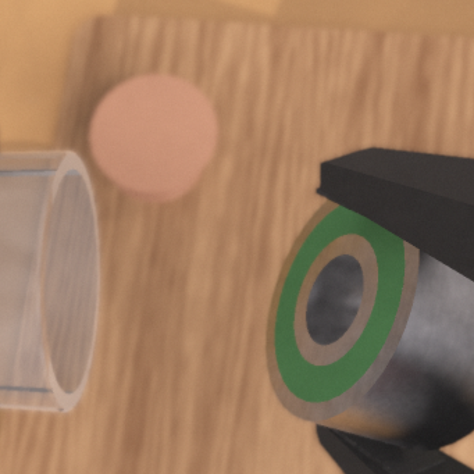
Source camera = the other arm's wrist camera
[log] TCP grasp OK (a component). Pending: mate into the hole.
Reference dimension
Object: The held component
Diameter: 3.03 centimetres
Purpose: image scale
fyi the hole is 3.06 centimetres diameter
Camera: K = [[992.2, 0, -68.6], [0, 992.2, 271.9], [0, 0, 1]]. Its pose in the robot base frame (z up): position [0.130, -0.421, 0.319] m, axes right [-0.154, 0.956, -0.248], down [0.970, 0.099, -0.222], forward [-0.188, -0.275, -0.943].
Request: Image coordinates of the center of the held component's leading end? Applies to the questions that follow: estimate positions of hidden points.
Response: (333, 299)
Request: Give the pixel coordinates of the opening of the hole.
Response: (73, 281)
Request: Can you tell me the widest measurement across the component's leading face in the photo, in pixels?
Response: 249
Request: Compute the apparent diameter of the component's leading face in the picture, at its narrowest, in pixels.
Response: 137
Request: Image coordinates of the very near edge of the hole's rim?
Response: (44, 280)
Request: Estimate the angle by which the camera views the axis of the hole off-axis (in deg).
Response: 77
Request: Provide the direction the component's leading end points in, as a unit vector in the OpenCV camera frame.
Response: [-0.95, -0.27, -0.16]
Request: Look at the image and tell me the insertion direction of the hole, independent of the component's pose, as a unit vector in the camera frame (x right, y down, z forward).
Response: [-0.93, -0.02, 0.36]
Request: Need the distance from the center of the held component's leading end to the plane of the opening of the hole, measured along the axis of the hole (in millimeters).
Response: 32.8
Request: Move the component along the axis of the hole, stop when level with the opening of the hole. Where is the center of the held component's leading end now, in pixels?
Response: (69, 293)
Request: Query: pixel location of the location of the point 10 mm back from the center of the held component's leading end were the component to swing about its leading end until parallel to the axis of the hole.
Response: (424, 301)
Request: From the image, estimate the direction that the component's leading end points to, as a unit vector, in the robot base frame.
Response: [-0.08, -0.89, 0.44]
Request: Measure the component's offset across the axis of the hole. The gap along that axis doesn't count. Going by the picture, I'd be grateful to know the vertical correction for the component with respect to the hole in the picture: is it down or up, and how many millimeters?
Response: Up, 1.6 mm
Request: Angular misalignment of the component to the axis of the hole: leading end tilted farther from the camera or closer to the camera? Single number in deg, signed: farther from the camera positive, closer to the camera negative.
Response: -31
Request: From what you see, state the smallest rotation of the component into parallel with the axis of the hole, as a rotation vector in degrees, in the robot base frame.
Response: [33, 1, 8]
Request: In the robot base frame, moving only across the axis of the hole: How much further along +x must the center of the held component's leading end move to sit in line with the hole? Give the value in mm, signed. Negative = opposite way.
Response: -2.0
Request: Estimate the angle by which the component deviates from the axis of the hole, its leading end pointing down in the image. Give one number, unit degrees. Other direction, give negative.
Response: -14
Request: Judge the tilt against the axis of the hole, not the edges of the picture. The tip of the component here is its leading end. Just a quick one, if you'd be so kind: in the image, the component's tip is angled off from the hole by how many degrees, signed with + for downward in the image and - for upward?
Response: -14°
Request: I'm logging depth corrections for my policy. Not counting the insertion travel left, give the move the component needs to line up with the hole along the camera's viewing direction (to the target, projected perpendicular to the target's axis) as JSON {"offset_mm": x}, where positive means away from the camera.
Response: {"offset_mm": 2.2}
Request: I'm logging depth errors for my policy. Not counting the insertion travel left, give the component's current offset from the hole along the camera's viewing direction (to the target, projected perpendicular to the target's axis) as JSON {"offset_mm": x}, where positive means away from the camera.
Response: {"offset_mm": -2.2}
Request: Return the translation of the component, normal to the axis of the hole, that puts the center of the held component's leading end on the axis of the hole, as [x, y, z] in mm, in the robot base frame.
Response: [-2.0, 0.1, -1.8]
